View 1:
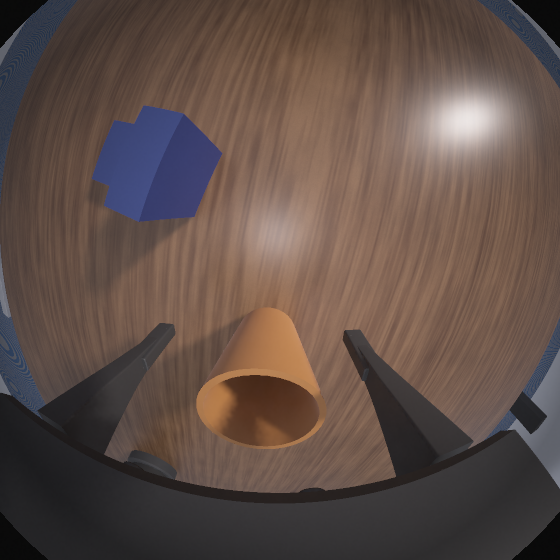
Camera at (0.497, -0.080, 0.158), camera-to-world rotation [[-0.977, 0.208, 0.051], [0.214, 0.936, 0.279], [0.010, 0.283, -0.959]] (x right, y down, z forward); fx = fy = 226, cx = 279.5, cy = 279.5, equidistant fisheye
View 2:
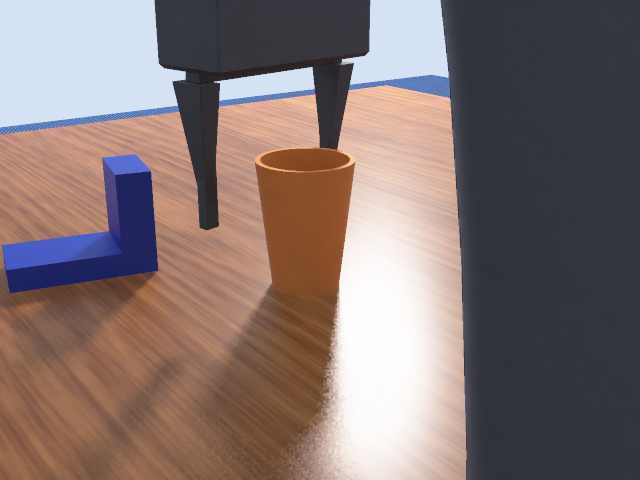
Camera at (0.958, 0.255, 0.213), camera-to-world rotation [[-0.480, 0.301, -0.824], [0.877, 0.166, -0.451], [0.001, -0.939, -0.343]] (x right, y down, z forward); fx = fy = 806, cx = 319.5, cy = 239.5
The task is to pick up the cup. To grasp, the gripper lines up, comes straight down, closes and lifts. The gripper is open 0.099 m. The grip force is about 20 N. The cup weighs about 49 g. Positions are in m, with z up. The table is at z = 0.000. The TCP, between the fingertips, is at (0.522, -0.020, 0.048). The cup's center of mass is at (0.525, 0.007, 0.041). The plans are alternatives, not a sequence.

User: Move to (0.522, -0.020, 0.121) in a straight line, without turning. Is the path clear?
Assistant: Yes

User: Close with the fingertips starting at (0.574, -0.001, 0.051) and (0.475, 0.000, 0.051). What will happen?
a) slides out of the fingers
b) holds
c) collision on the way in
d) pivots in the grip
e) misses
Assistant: b

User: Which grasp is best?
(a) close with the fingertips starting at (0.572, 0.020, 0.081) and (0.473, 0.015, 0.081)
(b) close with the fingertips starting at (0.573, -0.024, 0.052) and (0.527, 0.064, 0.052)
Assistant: (a)

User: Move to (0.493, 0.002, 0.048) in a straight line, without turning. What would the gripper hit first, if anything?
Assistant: The cup

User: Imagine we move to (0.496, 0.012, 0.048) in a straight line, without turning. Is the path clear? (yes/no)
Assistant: no
